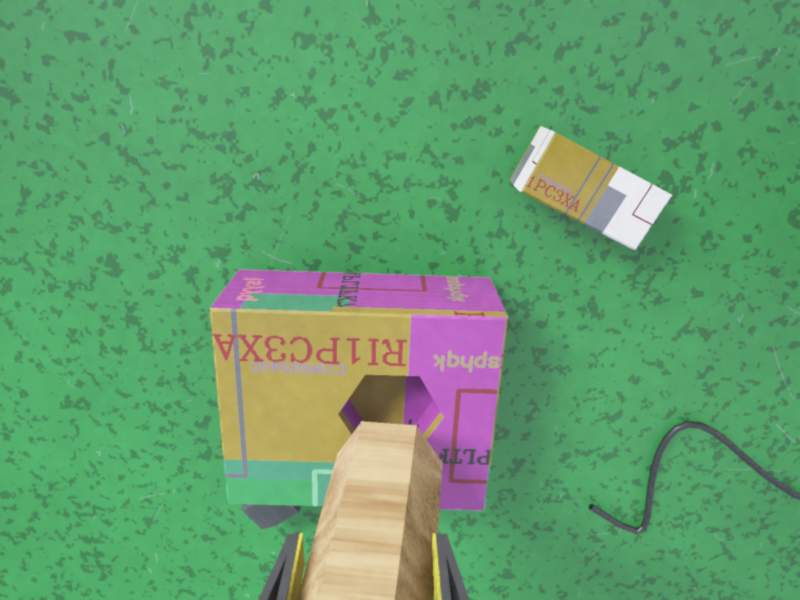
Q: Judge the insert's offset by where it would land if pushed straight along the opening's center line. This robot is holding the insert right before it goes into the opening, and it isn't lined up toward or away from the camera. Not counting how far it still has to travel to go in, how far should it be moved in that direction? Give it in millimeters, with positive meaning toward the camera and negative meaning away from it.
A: +7.1 mm
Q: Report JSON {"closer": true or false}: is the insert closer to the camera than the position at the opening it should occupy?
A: {"closer": false}
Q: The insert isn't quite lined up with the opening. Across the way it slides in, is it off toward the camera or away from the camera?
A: away
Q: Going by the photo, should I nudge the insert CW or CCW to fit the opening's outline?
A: Nudge it 2° CW.
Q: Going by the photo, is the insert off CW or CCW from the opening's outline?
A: It's off 2° CCW.
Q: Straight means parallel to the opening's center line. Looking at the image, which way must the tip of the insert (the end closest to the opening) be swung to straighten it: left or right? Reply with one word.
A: left
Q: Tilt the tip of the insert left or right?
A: Left
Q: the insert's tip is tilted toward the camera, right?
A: yes
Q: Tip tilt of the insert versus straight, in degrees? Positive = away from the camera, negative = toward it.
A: -9°
